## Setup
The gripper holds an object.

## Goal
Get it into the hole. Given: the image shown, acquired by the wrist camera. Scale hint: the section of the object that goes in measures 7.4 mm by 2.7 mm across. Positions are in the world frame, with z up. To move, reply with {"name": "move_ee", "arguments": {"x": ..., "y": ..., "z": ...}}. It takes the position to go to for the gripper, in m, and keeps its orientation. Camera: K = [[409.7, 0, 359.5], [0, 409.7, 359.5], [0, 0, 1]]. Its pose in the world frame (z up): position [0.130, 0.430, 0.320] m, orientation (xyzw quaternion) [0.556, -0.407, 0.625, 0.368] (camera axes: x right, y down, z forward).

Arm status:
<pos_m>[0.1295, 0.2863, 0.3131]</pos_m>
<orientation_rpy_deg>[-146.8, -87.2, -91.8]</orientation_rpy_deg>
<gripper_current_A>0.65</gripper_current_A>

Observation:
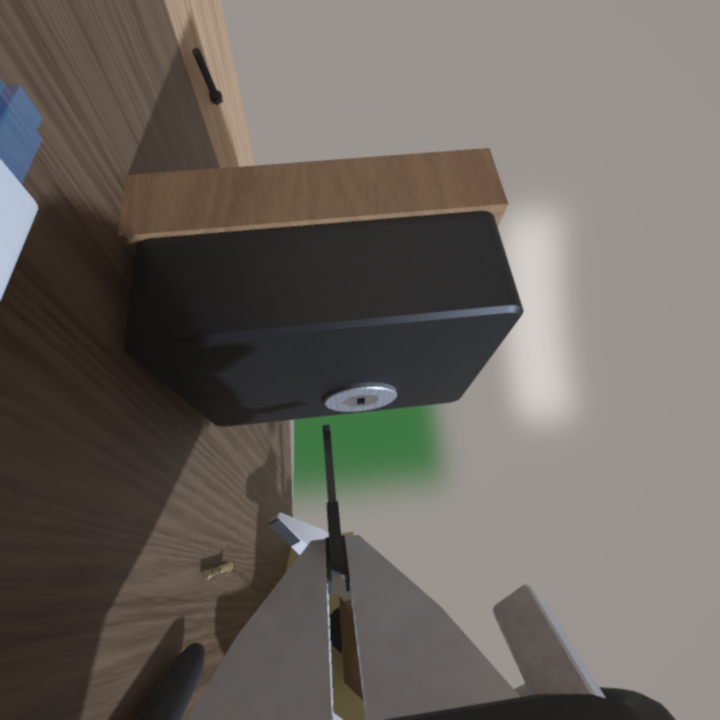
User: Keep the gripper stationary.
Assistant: {"name": "move_ee", "arguments": {"x": 0.1295, "y": 0.2863, "z": 0.3131}}

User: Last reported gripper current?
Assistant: 0.65 A
